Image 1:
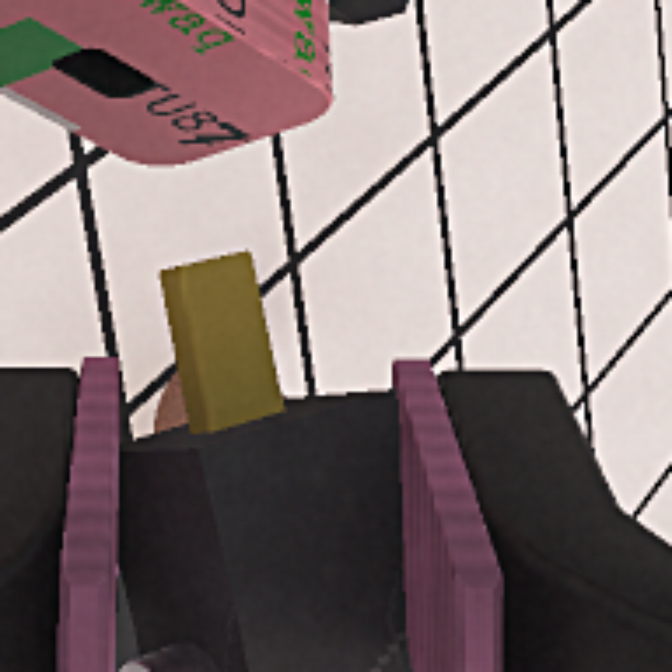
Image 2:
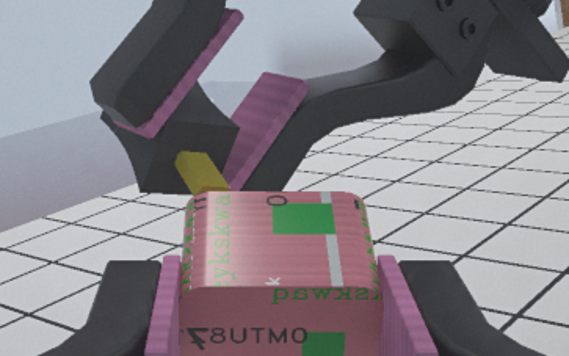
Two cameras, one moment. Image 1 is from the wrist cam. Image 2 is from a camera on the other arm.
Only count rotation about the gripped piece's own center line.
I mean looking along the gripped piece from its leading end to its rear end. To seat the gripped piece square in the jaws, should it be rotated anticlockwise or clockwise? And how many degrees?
clockwise, 30°
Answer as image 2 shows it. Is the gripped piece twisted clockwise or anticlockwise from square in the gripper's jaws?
anticlockwise
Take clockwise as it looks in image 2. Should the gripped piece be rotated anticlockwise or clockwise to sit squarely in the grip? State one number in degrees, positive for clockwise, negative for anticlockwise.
30
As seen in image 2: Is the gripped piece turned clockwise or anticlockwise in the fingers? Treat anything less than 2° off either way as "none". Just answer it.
anticlockwise
